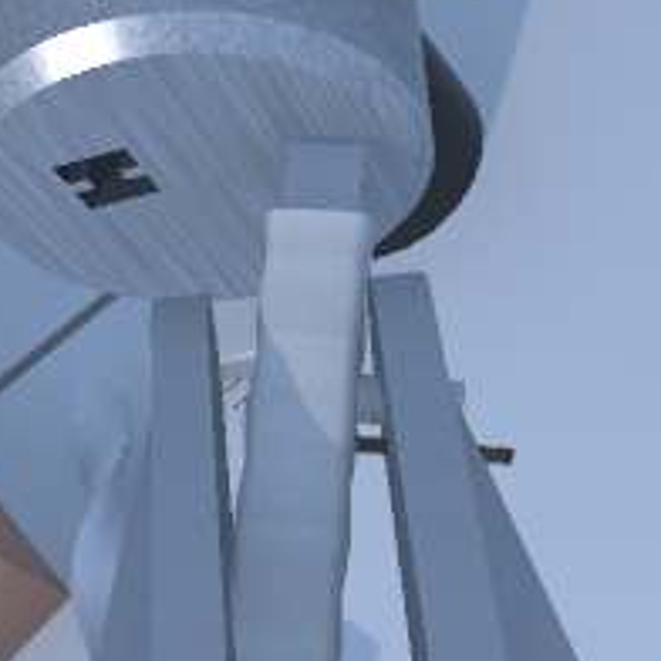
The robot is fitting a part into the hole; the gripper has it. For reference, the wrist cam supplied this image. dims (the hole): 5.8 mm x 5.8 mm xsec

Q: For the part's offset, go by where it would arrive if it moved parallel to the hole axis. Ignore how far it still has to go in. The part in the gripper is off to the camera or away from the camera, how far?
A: To the camera, 2.9 mm.

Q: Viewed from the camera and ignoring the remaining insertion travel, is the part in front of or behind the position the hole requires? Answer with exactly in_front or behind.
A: in_front

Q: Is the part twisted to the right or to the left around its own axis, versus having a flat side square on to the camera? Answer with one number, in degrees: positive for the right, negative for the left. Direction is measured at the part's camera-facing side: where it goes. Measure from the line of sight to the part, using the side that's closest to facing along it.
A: -4

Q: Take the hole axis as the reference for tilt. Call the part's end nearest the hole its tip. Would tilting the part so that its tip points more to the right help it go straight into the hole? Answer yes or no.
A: no

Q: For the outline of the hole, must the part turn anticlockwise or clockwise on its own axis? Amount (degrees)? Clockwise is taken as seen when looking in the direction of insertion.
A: 17 degrees anticlockwise

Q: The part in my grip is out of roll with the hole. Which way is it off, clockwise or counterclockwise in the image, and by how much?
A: Clockwise, by 17°.

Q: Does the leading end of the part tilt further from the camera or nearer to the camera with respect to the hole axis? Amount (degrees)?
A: 8 degrees nearer

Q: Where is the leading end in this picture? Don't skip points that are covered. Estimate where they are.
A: [328, 160]

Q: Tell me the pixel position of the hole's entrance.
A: [106, 179]

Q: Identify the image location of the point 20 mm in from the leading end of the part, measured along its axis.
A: [302, 435]

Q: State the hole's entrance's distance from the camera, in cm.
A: 9.9 cm

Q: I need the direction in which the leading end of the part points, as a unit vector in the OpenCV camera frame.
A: [0.12, -0.92, 0.37]

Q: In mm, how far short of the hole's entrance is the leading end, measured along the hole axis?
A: 0.8 mm

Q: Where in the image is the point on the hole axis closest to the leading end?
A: [106, 189]

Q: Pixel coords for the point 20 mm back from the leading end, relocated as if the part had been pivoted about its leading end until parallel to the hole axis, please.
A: [346, 421]

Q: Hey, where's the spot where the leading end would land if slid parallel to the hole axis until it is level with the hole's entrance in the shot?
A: [327, 151]
